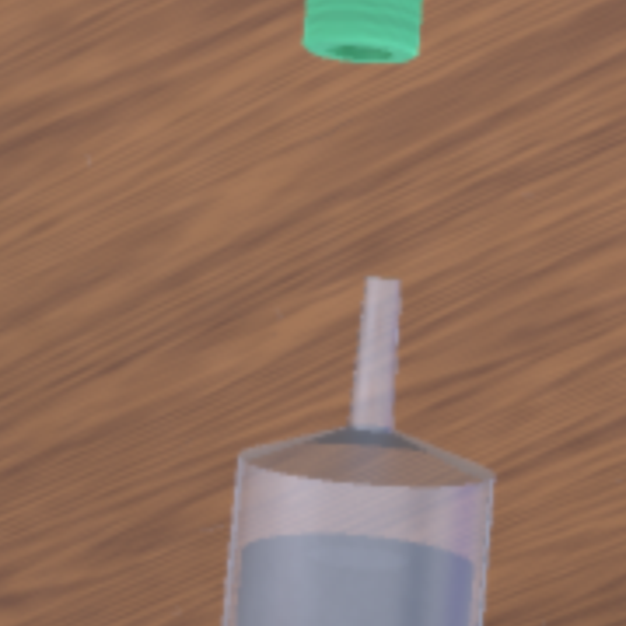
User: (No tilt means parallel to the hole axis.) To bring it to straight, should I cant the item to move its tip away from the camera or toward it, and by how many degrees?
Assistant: Tip away from the camera, 6°
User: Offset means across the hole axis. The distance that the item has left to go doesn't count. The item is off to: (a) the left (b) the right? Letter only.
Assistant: b
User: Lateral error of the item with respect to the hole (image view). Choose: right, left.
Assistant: Right
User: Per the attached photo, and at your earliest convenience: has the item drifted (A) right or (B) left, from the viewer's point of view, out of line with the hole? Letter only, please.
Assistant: A
